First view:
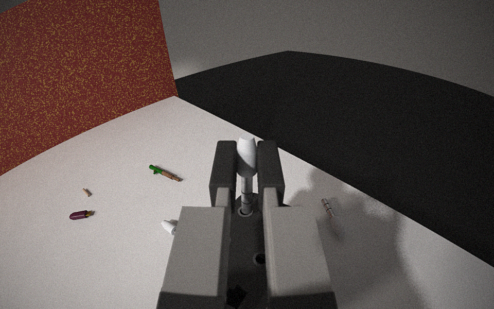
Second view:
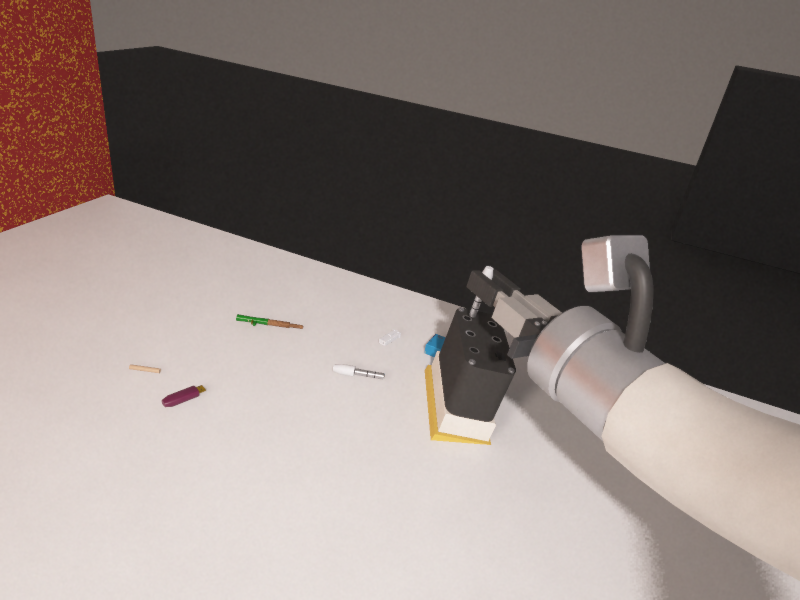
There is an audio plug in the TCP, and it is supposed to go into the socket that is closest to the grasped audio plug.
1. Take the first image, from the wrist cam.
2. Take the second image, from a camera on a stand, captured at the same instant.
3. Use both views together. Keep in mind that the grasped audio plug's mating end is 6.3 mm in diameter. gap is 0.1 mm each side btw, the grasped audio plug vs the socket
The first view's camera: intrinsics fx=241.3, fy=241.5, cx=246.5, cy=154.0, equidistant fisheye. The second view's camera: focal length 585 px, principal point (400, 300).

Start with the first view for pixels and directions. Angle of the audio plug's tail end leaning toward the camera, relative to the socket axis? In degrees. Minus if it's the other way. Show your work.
Leading end at (246, 211)
50 mm back along its center line: (246, 137)
If it were straight, that would be at (247, 140)
The difference has a component of 2.7 px away from the camera
At about 1.16 px/mm, that's 2.7 / 1.16 = 2.3 mm
Its tail end leans asin(2.3 / 50) = 3° that way, so its leading end points toward the camera
Answer: -3
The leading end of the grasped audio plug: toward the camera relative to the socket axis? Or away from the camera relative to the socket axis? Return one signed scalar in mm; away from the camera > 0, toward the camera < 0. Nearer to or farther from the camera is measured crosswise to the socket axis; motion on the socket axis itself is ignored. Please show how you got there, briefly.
The first view: leading end at (246, 211), socket at (245, 211)
The second view: leading end at (472, 316), socket at (467, 318)
Let g be the gap along the axis, d the offset away from the first view's camera, and s the offset to the right in the first view
s ≈ 1.1 mm
In the first view it looks -0.1 mm out along the axis: 0.65 g + 0.76 d = -0.1
In the second view it looks 3.6 mm across the axis (right is positive): -0.74 d + 0.67 s = 3.6
Solving: g = 4.4 mm, d = -3.9 mm
Answer: -3.9
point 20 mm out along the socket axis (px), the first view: (245, 188)
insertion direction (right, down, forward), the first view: [0.00, 0.81, 0.59]
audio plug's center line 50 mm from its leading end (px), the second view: (489, 268)
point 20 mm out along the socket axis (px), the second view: (474, 300)
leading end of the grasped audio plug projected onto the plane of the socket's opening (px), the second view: (470, 320)
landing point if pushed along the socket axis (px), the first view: (246, 216)
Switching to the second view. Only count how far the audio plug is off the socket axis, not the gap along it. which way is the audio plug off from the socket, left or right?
right
